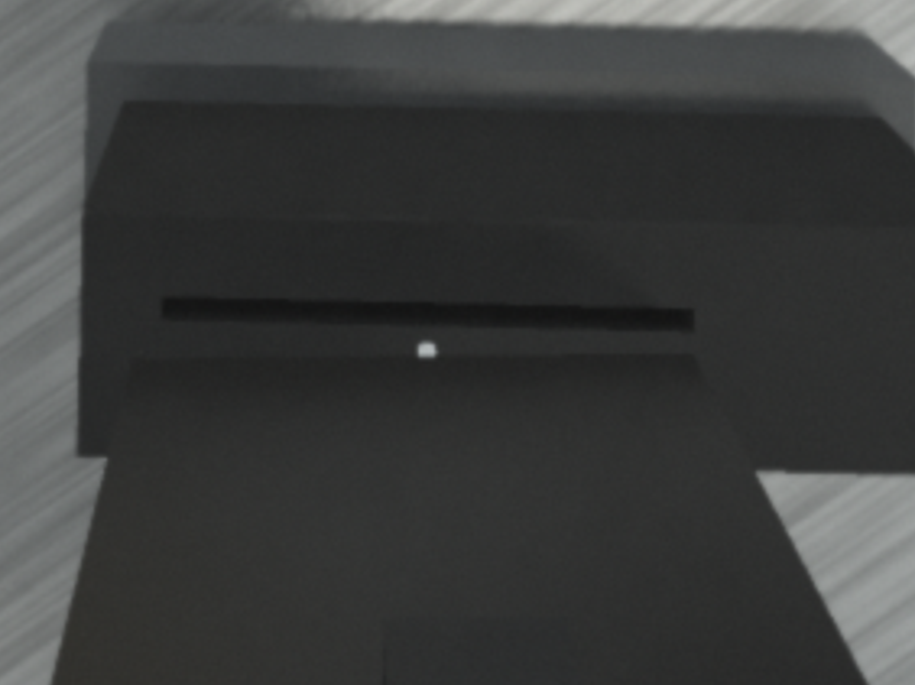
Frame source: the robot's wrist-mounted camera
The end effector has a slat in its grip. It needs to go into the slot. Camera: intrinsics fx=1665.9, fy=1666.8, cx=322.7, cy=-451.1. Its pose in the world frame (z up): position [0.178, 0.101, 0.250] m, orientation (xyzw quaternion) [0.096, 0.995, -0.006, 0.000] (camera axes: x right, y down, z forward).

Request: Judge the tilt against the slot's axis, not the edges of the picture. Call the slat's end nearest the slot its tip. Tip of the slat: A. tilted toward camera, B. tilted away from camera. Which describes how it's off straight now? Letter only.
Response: B

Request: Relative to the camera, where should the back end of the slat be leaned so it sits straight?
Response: Away from the camera

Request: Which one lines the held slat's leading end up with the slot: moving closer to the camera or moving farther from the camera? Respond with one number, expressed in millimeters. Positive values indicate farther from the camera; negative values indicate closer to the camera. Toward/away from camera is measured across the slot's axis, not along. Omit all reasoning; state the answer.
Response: -1

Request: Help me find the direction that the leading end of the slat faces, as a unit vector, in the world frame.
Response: [0.01, 0.04, -1.00]

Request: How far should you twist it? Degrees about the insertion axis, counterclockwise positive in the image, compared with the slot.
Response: -2

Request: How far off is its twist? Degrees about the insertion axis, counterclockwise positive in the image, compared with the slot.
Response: +2

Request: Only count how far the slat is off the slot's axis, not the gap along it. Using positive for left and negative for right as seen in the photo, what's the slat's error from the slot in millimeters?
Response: +2 mm

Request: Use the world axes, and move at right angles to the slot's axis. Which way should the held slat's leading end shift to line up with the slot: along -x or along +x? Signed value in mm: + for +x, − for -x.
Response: -2

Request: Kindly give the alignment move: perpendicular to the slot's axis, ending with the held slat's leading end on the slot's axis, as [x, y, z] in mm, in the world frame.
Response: [-2.3, -0.4, 0.0]

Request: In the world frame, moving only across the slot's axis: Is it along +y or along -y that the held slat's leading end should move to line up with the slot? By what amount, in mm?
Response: 0 mm
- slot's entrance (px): (427, 314)
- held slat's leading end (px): (412, 365)
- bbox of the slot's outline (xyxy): [160, 296, 694, 332]
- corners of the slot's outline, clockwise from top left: (160, 296), (694, 308), (694, 332), (160, 320)
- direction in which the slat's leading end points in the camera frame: [-0.01, 0.05, 1.00]
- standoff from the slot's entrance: 10 mm
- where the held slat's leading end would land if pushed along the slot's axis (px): (407, 321)
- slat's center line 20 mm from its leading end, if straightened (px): (423, 466)
